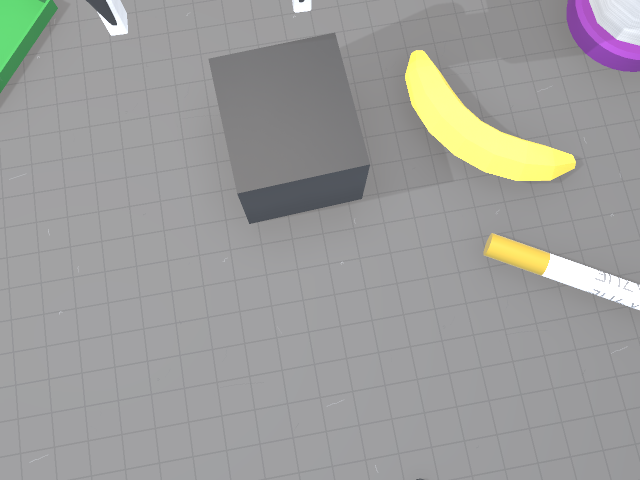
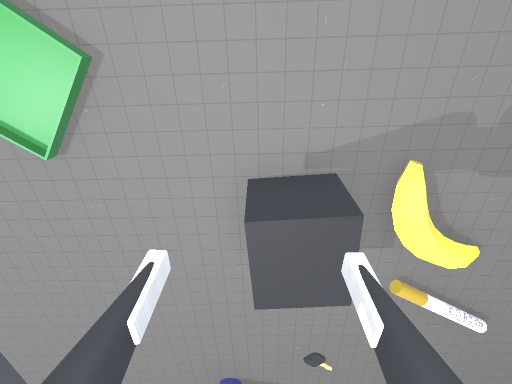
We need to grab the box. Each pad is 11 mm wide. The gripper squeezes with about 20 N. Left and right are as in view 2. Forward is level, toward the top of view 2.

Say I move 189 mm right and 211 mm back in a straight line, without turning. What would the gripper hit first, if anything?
Nothing
